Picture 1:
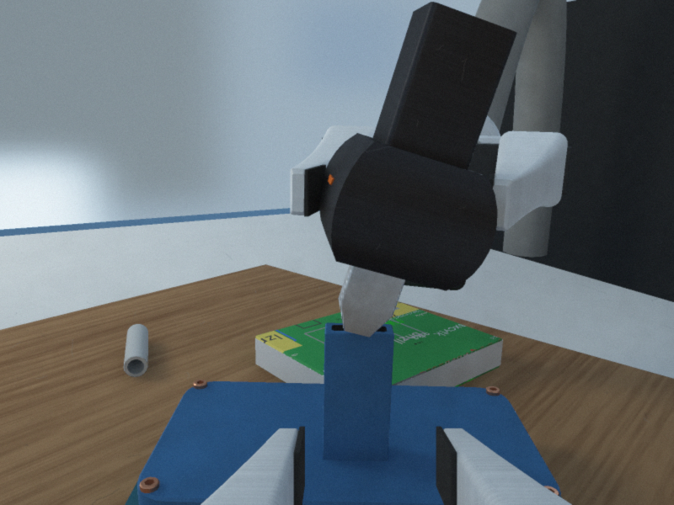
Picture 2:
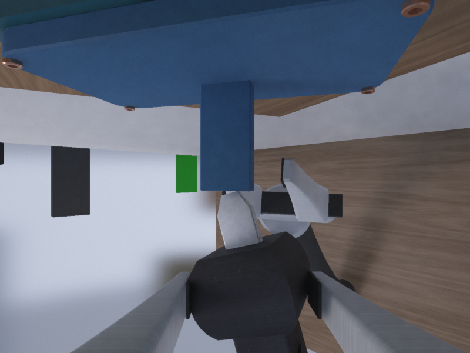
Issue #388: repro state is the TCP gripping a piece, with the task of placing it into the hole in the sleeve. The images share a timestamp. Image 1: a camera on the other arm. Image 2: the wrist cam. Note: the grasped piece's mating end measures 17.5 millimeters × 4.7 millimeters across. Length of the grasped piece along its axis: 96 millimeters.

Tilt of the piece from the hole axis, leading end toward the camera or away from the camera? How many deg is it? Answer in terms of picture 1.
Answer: 1° toward
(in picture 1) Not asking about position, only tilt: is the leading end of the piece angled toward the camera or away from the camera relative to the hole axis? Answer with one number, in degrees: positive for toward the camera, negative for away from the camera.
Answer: 1
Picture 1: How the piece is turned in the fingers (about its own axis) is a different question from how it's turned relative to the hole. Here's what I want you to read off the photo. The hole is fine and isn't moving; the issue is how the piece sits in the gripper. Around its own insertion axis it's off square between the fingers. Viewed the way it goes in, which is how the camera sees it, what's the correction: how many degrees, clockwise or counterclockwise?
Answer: 23 degrees clockwise
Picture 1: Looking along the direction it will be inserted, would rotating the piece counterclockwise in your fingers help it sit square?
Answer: No
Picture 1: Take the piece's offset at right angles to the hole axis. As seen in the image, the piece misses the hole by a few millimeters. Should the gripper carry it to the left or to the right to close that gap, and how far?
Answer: To the right, 0.7 mm
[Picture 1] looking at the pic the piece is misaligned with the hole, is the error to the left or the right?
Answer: to the left
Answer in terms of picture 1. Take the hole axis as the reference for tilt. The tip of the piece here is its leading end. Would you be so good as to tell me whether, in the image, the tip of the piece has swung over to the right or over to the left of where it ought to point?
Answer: It has swung 16° over to the left.
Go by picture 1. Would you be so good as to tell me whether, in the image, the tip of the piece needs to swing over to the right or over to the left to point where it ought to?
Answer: It needs to swing 16° over to the right.
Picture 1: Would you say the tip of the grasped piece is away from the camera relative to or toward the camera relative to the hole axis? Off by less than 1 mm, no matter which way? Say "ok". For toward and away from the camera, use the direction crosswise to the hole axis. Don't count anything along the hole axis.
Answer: Toward
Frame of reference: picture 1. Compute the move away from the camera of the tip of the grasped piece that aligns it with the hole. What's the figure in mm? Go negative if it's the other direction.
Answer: 7.2
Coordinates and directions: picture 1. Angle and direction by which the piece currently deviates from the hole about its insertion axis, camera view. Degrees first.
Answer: 7° counterclockwise
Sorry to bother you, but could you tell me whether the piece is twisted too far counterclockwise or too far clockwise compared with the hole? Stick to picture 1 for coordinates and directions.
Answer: Counterclockwise
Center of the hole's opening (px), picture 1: (359, 328)
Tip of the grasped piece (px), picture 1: (356, 332)
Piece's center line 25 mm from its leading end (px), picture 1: (382, 258)
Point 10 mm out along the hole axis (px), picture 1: (360, 299)
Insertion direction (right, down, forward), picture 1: [-0.02, 0.97, 0.24]
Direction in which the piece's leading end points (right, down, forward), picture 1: [-0.30, 0.93, 0.23]
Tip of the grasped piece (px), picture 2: (230, 193)
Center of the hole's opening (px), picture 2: (227, 190)
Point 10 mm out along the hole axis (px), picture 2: (227, 213)
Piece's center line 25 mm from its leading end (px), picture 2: (244, 246)
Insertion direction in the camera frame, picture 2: [0.00, -1.00, 0.00]
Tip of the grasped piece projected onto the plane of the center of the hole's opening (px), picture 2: (230, 190)
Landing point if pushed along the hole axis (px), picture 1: (356, 336)
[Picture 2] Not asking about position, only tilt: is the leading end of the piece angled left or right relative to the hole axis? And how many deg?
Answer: 15° left
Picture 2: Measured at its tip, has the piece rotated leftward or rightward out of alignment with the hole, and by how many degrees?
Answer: Leftward, 15°
